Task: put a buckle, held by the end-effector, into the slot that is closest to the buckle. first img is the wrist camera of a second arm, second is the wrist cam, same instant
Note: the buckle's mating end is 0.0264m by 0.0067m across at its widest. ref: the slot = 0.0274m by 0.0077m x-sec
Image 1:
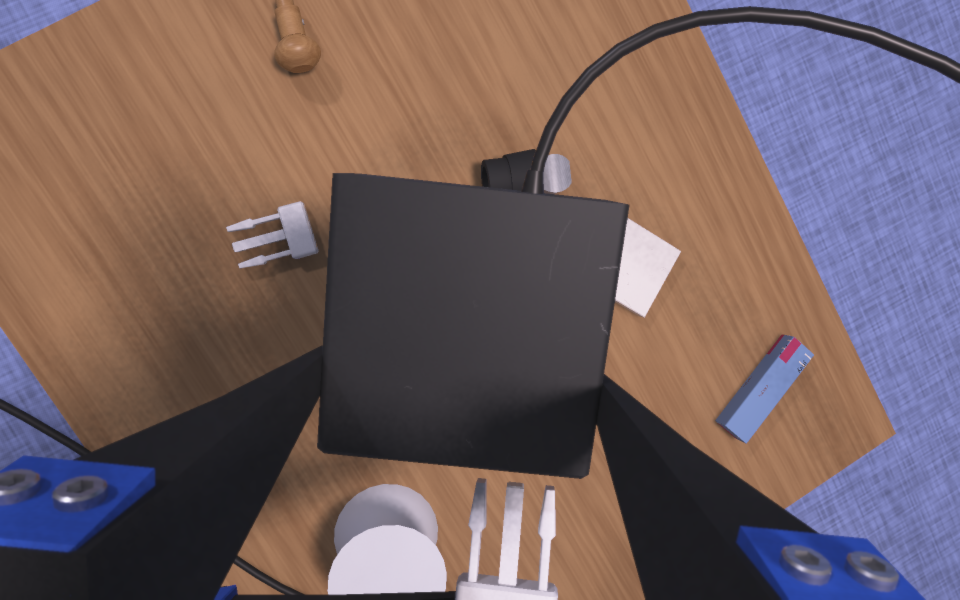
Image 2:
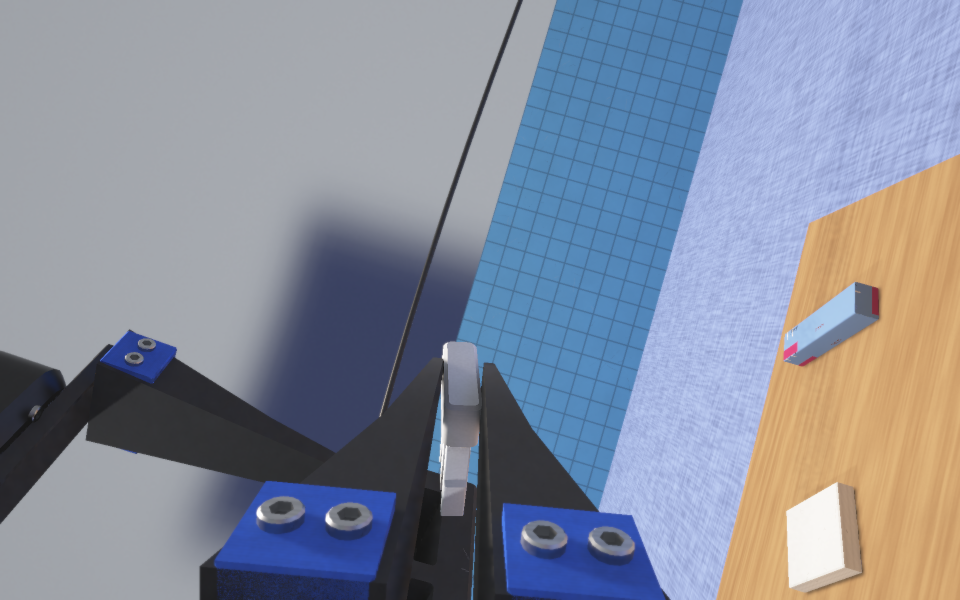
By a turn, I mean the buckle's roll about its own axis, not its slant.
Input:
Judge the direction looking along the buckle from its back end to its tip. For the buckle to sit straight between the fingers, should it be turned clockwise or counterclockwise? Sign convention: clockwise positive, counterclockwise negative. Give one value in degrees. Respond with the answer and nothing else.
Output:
+6
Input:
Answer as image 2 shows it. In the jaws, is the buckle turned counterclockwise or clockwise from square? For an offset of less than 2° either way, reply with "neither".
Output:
Counterclockwise
